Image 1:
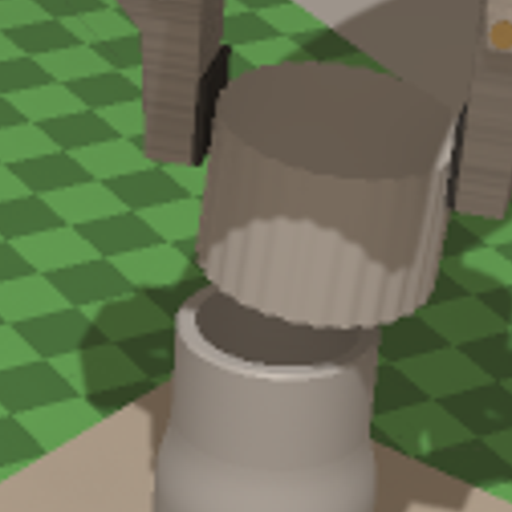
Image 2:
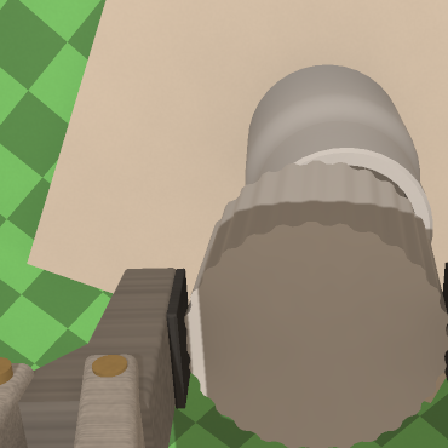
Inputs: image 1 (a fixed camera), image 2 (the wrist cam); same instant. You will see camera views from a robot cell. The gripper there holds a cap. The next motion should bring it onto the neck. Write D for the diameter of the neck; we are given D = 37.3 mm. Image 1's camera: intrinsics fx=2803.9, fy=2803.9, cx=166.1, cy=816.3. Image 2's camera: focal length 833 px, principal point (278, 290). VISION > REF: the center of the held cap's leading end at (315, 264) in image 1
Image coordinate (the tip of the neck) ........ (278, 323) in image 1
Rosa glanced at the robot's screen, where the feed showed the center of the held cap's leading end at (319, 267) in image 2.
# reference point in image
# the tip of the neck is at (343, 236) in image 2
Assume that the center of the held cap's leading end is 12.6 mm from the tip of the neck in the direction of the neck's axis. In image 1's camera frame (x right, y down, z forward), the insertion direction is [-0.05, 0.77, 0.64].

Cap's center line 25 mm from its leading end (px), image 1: (337, 137)
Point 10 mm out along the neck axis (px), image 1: (282, 274)
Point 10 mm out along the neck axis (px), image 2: (347, 256)
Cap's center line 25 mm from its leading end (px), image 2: (315, 333)
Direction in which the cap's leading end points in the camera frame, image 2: [0.07, -0.46, 0.88]
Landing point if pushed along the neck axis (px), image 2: (316, 241)
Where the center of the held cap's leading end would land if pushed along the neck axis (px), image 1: (309, 325)
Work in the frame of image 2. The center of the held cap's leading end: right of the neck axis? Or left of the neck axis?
Left
